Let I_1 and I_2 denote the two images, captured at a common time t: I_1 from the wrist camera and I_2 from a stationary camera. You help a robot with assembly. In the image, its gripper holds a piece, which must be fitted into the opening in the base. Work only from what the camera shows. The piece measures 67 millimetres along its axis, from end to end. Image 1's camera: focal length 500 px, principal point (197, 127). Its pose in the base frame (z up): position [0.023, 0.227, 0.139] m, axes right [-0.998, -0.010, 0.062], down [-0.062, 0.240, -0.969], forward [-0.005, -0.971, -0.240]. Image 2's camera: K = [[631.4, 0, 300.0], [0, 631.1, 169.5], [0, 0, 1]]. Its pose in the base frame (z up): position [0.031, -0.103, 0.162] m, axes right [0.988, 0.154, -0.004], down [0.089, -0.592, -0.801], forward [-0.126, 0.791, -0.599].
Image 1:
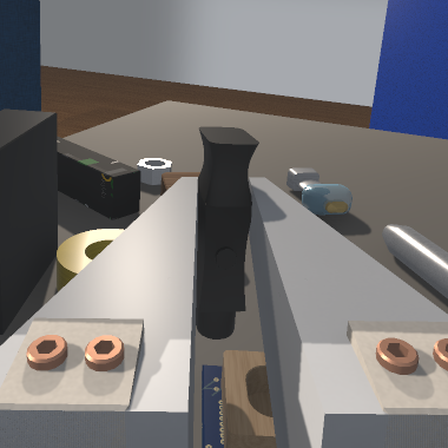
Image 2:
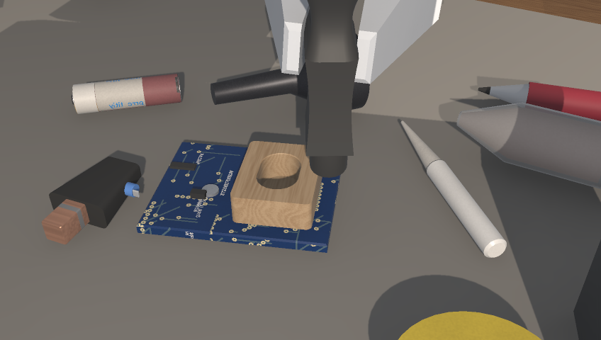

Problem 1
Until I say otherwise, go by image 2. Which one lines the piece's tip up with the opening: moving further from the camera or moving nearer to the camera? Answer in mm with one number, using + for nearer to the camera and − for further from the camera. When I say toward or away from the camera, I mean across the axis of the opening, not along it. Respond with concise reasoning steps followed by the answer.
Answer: Image 2: tip at (328, 160), opening at (279, 170)
Image 1: tip at (213, 323), opening at (270, 389)
Let g be the gap along the axis, d the offset away from image 2's camera, and s the offset to the right in image 2
s ≈ 17.9 mm
In image 2 it looks 3.1 mm out along the axis: 0.8 g + 0.6 d - 0.03 s = 3.1
In image 1 it looks 16.5 mm out along the axis: 0.76 g - 0.61 d - 0.23 s = 16.5
Solving: g = 15.5 mm, d = -14.5 mm
Answer: -14.5
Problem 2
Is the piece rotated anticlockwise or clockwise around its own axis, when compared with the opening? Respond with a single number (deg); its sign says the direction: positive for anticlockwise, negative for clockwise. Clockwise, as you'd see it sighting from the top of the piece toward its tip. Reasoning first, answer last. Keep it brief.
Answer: Across its tip, its midline runs from (310, 160) to (345, 159)
Matched to the opening, that would run from (310, 158) to (345, 161)
So it's rolled about 9° anticlockwise
Answer: 9
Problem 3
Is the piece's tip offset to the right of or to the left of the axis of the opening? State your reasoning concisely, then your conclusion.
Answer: Tip at (328, 160), opening at (279, 170)
Gap along the axis ≈ 15.5 mm
Pushed straight in, it lands at (327, 194)
Its miss has a component of 47.9 px to the right
Scale that way ≈ 2.68 px/mm
Offset = 47.9 / 2.68 = 17.9 mm
Answer: right
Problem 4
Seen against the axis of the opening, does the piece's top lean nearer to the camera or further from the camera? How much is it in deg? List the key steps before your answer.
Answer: If it were straight, the piece would be seen about 54° from end-on
It's seen about 51° from end-on
Its top leans 54 - 51 = 3° nearer to the camera, so its tip points further from the camera
Answer: nearer, 3°
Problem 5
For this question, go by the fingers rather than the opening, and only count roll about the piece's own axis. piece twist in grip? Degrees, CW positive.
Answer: -9°
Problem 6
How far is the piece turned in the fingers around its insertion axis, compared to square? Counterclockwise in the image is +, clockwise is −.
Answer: 9°
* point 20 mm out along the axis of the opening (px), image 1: (276, 337)
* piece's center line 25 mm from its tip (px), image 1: (218, 255)
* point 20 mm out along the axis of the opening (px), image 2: (277, 126)
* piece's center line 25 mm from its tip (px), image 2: (329, 100)
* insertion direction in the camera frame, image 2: [0.00, 0.80, 0.60]
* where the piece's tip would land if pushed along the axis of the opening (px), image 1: (210, 361)
